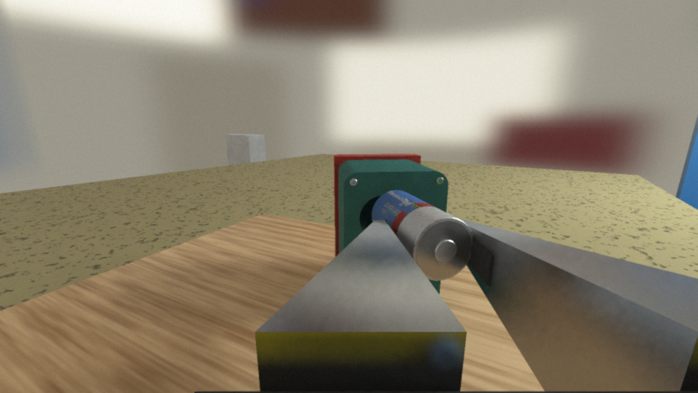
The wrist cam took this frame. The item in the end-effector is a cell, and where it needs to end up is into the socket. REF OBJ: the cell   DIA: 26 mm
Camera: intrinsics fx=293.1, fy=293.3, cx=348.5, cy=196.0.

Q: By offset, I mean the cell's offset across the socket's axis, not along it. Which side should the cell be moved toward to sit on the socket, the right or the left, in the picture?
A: left
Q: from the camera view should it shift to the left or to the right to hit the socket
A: to the left
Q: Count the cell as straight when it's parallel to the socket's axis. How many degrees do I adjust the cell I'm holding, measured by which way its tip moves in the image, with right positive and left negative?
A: 9°
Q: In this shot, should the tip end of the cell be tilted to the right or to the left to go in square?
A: It should be tilted to the right.
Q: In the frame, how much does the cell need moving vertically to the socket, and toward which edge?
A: 6 mm, toward the bottom edge
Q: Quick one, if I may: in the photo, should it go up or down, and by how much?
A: Down, 6 mm
